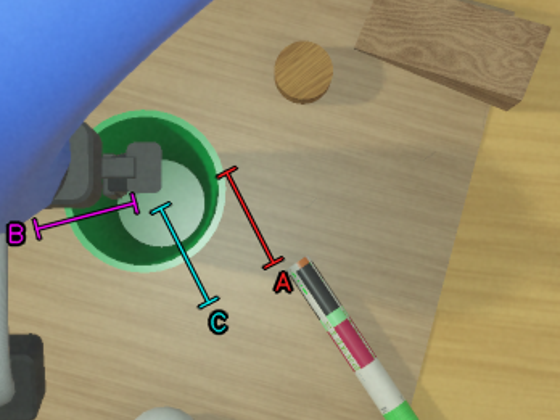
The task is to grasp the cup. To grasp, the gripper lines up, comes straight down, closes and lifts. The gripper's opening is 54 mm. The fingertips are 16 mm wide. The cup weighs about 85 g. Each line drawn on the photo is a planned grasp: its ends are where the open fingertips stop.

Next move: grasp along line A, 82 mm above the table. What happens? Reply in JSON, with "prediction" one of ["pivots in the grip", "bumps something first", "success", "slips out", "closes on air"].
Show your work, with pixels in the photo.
Open fingertips: [226, 172] and [273, 263]
Way in: a finger hits the cup at [221, 168].
Answer: {"prediction": "bumps something first"}
